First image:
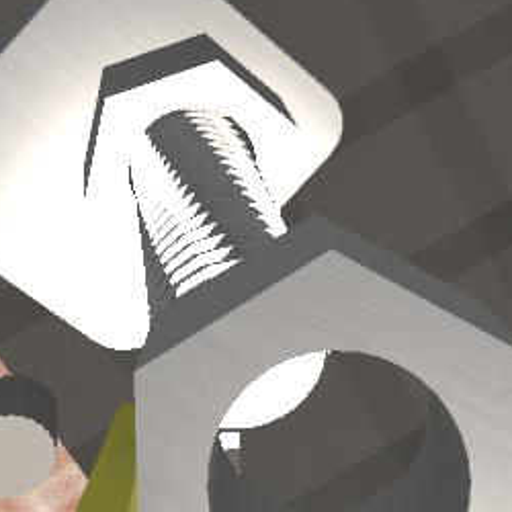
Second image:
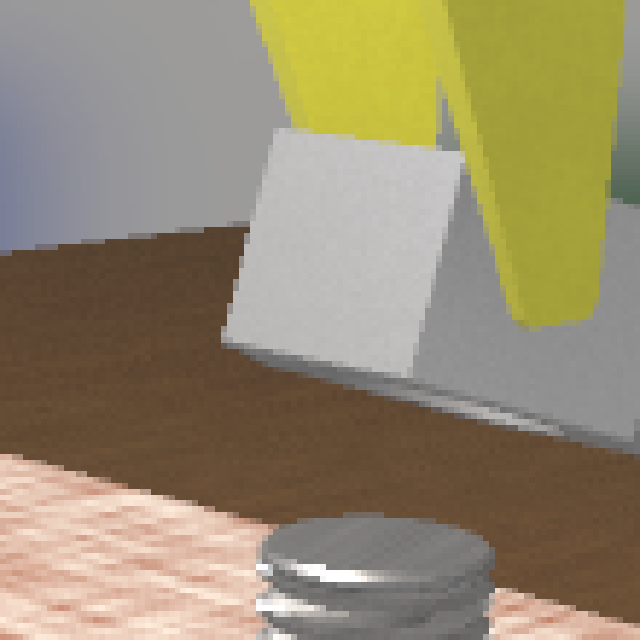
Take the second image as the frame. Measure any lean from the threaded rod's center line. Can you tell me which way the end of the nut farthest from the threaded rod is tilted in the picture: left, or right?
Right
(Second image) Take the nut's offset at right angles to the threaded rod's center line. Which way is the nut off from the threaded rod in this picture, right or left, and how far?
Right, 4.5 mm
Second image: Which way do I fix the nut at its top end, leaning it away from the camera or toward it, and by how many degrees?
Toward the camera, 14°
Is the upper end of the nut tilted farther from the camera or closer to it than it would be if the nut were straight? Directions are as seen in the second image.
farther
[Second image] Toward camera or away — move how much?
4.2 mm away from the camera.
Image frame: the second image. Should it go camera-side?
No.
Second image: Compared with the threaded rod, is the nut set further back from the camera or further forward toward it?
Further forward
